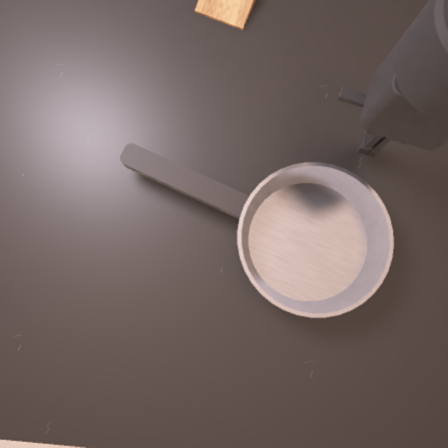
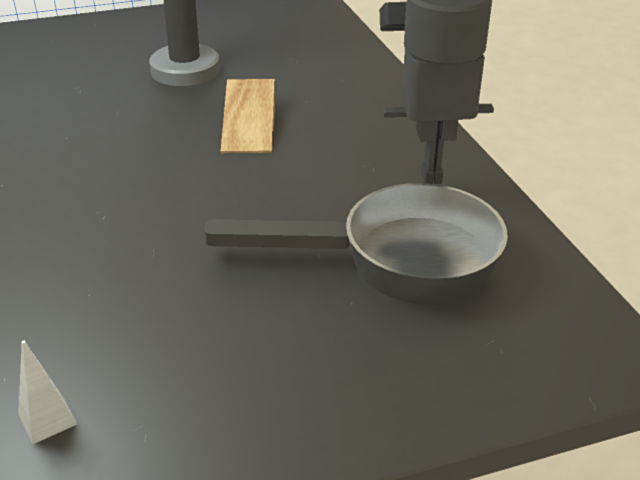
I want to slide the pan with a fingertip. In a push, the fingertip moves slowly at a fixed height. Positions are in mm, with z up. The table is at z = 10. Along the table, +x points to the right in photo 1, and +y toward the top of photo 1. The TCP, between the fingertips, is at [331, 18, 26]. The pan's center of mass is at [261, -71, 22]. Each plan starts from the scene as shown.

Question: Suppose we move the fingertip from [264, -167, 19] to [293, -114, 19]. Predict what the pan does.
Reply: It slides, and turns counterclockwise by about 20° (seen from above).

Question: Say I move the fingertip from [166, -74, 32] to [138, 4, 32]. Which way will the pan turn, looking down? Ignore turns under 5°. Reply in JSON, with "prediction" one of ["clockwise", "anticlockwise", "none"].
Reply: {"prediction": "clockwise"}

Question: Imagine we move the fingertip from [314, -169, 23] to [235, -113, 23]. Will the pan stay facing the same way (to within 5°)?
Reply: No.

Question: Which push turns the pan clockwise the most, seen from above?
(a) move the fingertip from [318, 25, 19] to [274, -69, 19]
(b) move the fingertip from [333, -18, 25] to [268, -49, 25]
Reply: (a)

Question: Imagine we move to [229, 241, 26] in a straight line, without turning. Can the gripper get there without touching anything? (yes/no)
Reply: no

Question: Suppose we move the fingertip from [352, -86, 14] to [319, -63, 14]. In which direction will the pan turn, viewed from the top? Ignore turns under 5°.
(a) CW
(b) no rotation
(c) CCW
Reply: c

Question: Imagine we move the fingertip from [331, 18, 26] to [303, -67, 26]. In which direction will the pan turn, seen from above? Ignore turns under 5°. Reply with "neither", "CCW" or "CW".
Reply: CW

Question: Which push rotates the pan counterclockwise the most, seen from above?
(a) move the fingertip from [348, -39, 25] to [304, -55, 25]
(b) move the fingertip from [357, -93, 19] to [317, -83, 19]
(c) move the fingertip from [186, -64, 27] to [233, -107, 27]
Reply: (c)
